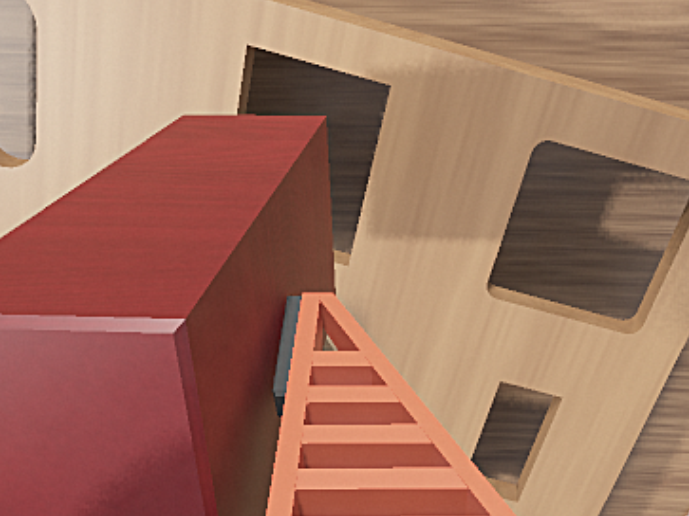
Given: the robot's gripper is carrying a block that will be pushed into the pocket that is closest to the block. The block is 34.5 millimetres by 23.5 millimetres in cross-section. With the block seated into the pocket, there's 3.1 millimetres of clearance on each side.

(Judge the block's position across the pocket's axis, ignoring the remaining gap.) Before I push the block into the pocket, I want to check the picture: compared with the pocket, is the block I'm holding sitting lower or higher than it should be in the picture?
lower
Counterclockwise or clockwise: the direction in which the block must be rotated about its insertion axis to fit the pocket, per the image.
clockwise
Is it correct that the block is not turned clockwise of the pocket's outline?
Yes
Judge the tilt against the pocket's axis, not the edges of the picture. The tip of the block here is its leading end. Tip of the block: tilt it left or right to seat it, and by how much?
Right by 1.6°
